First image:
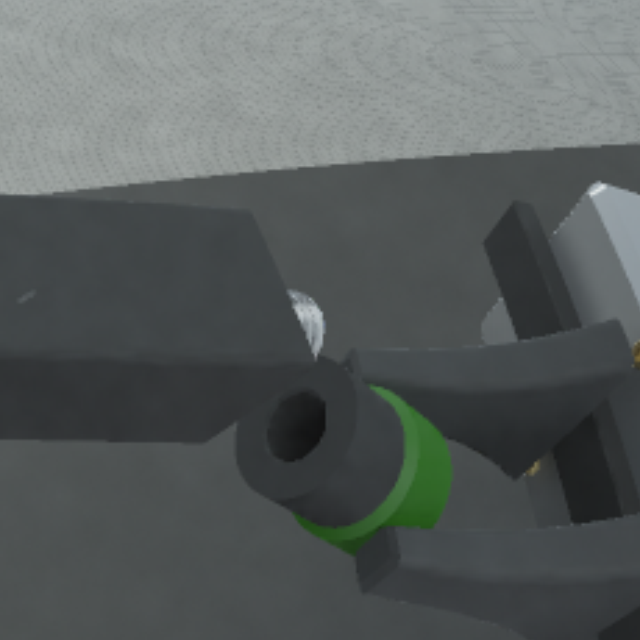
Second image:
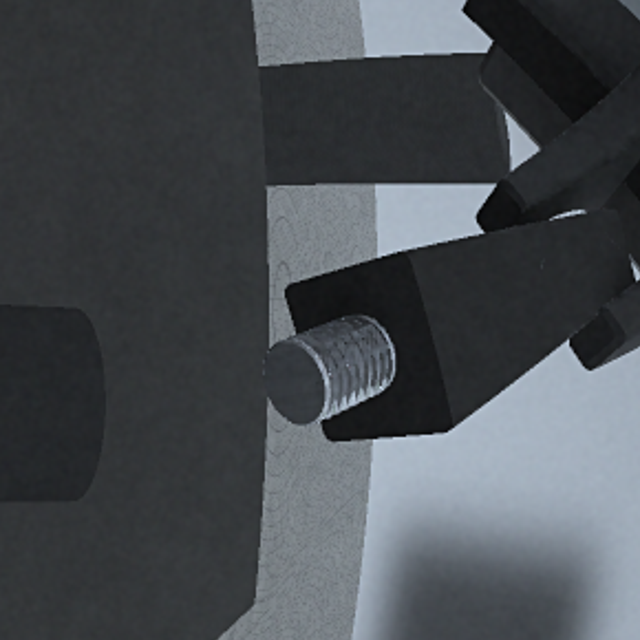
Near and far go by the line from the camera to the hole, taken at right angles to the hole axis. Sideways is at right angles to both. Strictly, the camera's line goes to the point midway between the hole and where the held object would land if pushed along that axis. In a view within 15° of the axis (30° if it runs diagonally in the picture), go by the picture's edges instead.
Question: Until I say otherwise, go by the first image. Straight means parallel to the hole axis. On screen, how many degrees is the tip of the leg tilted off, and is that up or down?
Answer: 20.2°, up
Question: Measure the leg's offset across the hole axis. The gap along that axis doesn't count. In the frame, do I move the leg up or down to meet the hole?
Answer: down
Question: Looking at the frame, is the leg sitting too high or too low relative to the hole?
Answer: Too high
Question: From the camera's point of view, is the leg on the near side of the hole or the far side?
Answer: The near side.
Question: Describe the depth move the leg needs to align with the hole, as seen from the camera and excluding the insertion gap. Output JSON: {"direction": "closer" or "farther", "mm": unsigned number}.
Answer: {"direction": "farther", "mm": 10}
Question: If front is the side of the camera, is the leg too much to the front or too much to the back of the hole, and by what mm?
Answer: Too much to the front, 10 mm.
